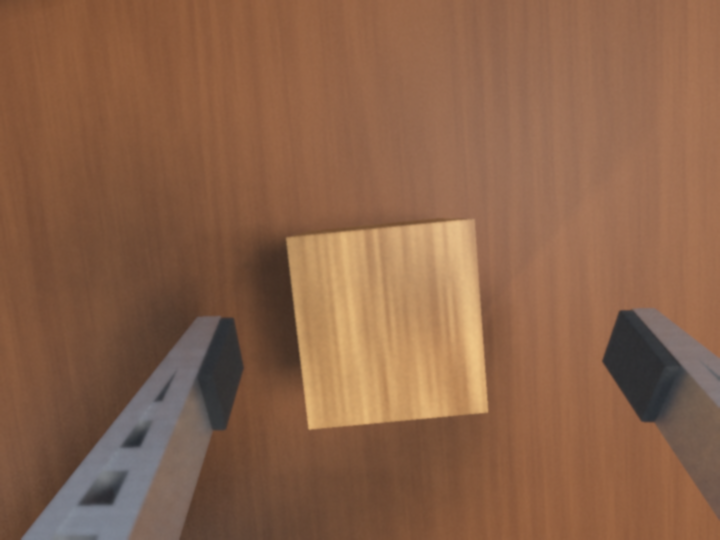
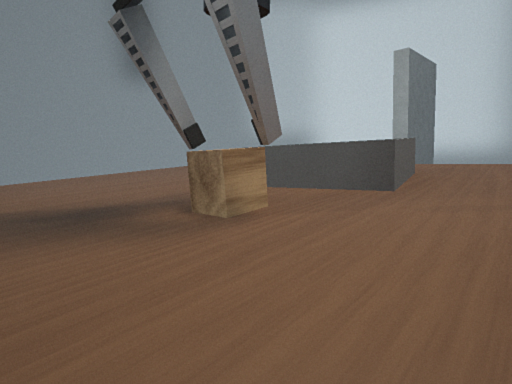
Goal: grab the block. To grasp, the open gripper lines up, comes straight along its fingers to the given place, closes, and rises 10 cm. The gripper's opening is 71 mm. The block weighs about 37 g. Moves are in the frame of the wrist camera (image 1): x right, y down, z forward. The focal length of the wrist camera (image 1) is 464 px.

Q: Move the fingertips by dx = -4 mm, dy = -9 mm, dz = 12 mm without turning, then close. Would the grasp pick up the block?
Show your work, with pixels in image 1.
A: Open fingertips: (235, 290) and (559, 284)
Their height above the table: 33 mm
Way in: clear.
The fingers overlap it by 13 mm from their tips.
Width at the pads: 37 mm
Once gripped, the pads press on it head-on.
Weight: about 37 g
Center of mass: (383, 306)
The pads can hold that.
Answer: Yes.
